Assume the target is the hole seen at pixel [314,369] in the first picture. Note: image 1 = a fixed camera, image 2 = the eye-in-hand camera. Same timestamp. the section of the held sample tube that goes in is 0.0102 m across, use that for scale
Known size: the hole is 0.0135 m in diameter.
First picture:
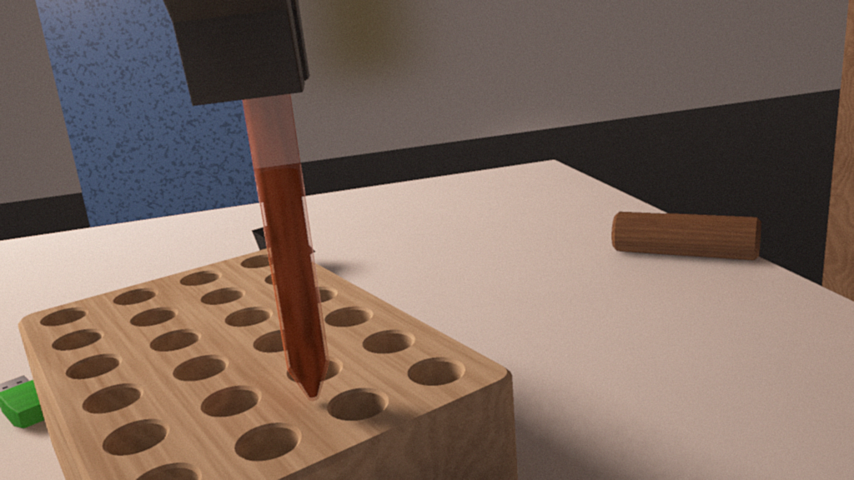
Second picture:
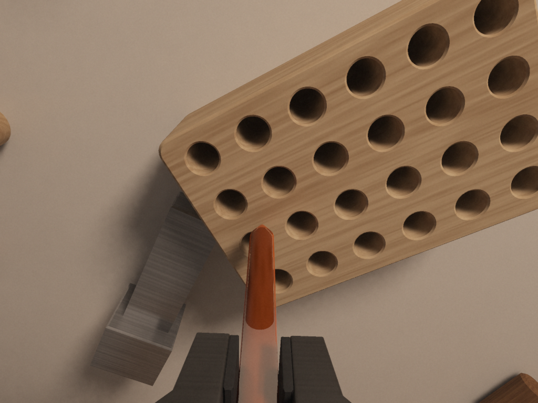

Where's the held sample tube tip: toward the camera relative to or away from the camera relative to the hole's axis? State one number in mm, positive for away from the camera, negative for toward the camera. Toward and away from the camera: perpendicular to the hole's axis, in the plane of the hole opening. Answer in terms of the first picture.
-18
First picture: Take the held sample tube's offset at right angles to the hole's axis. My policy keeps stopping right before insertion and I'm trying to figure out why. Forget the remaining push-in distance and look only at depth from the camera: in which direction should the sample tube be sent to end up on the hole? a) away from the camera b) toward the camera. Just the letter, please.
a
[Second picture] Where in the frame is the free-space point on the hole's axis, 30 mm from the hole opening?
[307, 265]
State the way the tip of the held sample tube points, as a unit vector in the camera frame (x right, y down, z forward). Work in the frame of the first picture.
[0.09, 0.95, 0.31]
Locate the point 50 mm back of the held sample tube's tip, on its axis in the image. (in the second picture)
[260, 304]
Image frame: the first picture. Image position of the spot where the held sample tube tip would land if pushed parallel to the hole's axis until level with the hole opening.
[314, 403]
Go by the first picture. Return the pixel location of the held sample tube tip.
[313, 398]
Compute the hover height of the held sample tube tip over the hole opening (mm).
1 mm
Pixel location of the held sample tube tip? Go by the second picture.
[262, 226]
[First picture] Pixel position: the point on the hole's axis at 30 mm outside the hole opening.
[299, 264]
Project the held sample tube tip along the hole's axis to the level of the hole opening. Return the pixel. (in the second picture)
[262, 225]
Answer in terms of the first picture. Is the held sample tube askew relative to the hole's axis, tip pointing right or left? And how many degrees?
0°
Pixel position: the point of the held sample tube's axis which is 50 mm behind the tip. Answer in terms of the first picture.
[282, 201]
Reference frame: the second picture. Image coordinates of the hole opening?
[301, 225]
